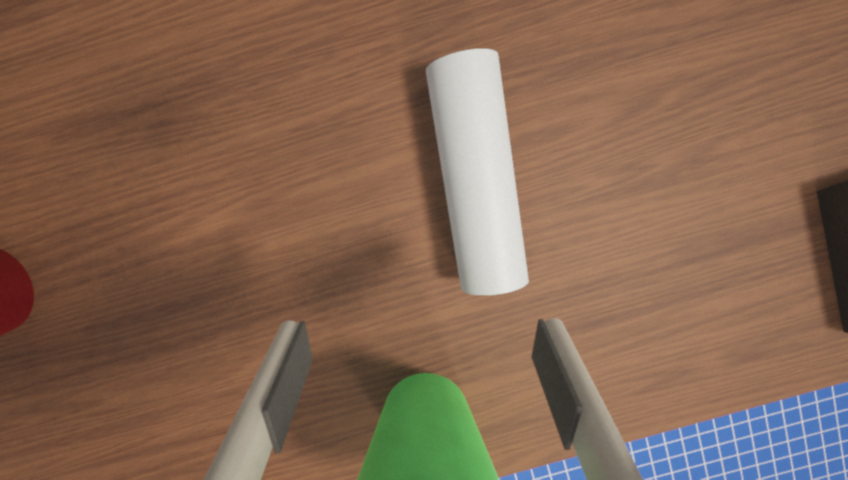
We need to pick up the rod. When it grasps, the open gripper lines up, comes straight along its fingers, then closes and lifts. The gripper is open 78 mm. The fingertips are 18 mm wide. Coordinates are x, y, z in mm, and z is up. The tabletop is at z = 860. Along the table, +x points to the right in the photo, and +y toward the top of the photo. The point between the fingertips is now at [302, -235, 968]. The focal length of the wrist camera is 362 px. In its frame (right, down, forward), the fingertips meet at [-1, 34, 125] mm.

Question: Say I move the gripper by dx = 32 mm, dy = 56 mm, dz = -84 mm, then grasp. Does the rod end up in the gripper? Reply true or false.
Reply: true
